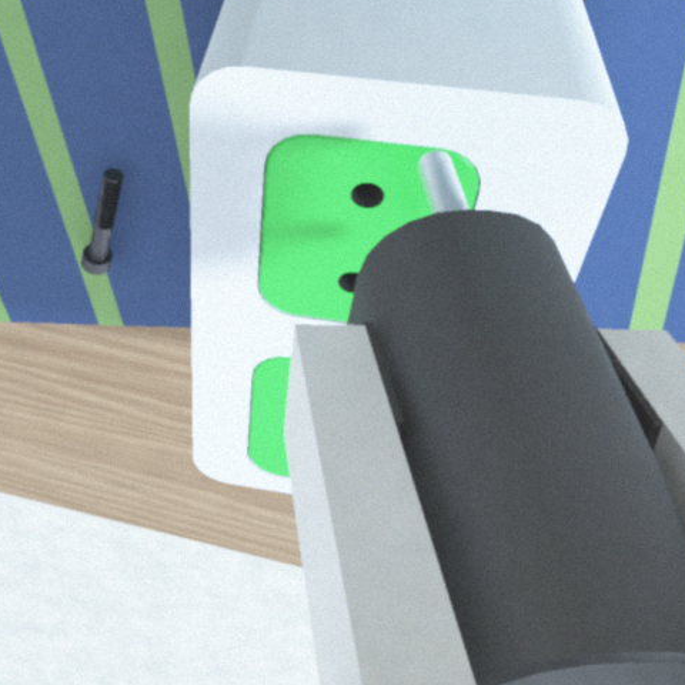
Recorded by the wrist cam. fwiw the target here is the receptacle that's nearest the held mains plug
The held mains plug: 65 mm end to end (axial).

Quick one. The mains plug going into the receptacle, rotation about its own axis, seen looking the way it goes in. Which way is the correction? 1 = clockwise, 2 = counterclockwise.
2
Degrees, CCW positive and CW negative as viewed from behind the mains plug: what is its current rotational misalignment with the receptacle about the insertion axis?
-2°
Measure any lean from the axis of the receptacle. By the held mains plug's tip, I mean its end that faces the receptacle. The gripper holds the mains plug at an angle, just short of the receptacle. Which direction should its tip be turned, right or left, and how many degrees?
Right, 11 degrees
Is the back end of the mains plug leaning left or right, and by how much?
Right, 11°
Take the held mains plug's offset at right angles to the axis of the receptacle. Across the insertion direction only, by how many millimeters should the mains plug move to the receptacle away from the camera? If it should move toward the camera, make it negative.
+12.4 mm
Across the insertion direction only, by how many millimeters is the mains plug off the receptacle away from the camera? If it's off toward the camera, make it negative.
-12.4 mm
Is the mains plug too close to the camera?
Yes.
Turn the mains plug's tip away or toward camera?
away
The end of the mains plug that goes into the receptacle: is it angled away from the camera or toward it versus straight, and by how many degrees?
Toward the camera, 2°
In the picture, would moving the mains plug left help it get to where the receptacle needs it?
Yes
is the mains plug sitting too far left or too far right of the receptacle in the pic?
too far right
